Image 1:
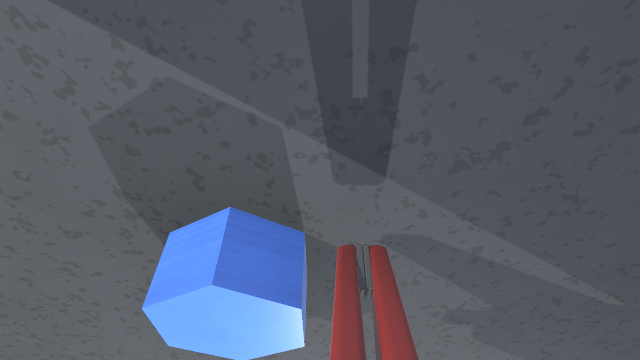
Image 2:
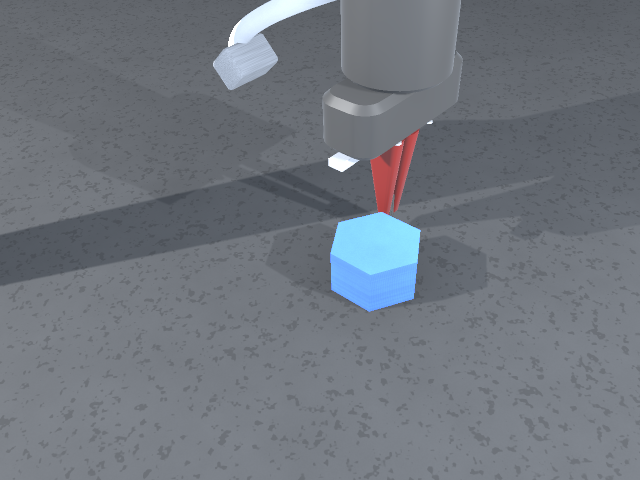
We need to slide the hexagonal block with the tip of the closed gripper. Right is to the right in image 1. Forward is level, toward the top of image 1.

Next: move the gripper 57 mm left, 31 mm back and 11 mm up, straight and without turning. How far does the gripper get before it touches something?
About 13 mm
